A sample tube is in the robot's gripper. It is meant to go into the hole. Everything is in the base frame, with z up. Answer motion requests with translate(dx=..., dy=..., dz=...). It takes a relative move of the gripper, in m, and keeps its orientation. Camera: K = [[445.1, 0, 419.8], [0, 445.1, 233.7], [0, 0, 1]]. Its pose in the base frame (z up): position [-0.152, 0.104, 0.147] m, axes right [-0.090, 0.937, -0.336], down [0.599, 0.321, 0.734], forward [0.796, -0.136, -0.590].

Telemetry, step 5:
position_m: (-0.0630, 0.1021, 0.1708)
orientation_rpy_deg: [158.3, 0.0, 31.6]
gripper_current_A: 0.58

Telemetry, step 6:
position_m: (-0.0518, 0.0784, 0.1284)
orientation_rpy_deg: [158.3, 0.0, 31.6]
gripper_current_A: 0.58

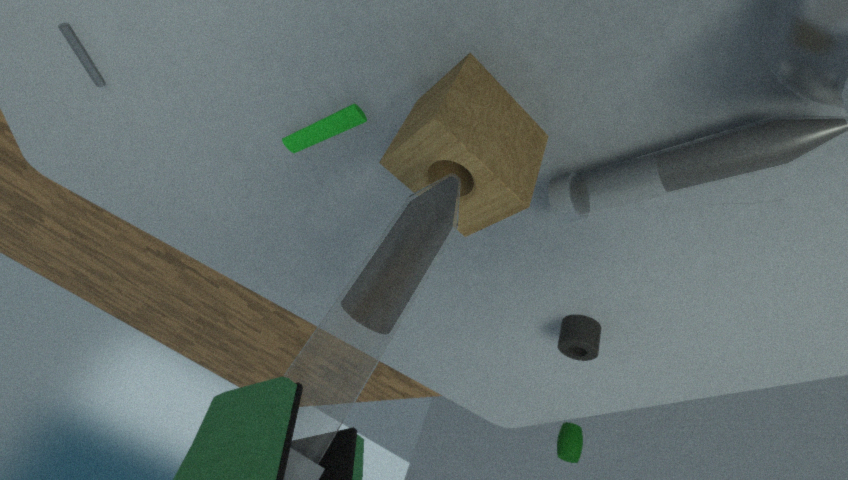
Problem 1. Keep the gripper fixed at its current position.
translate(dx=0.0000, dy=0.0000, dz=0.0000)
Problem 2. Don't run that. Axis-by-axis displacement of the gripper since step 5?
(0.0112, -0.0237, -0.0424)
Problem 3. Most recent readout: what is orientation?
[158.3, 0.0, 31.6]
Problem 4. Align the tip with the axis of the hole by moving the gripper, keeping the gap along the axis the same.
translate(dx=0.0180, dy=-0.0039, dz=0.0000)
